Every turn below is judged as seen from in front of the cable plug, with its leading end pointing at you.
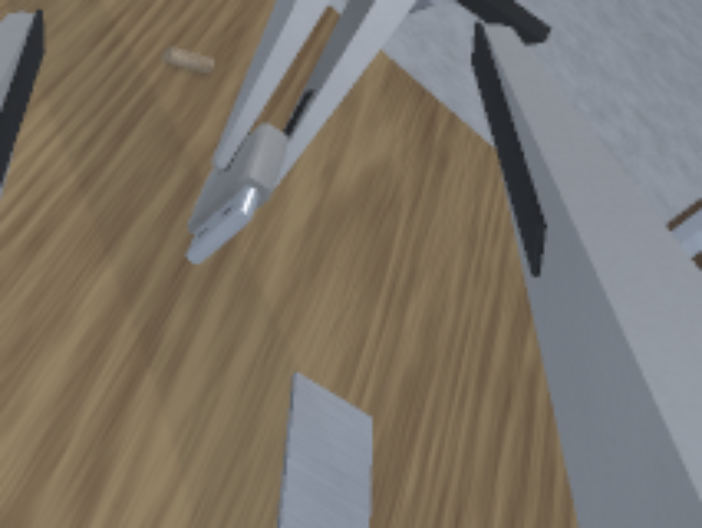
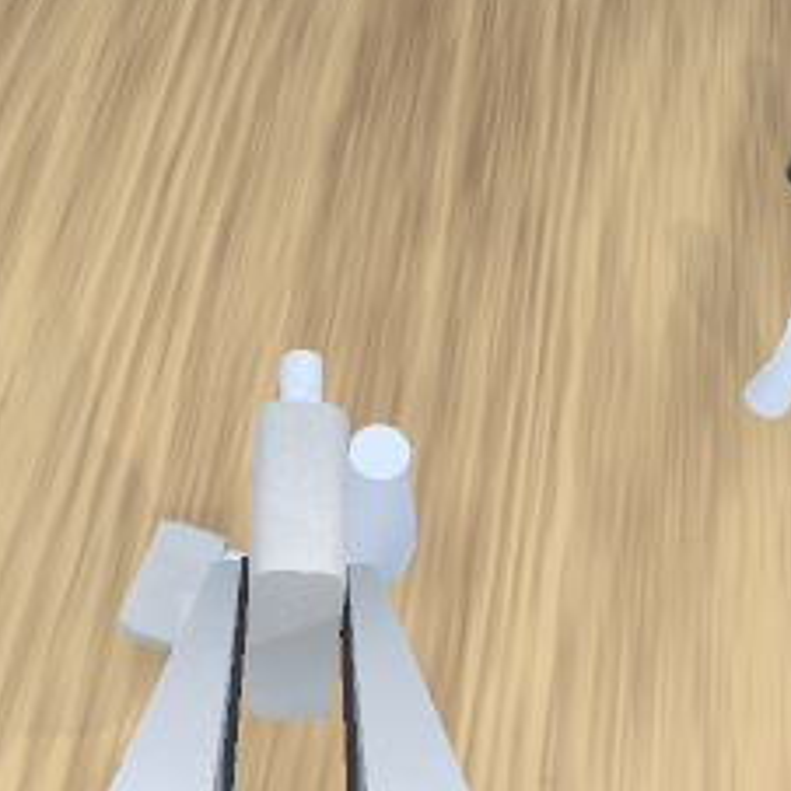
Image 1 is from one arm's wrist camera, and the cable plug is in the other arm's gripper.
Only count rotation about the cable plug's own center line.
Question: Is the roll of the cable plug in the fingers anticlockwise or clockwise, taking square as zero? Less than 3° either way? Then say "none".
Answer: none

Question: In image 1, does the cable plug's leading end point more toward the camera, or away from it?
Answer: toward

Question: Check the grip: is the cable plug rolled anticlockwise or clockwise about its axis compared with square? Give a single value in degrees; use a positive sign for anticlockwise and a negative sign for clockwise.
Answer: 2

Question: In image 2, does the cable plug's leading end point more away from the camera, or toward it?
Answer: away
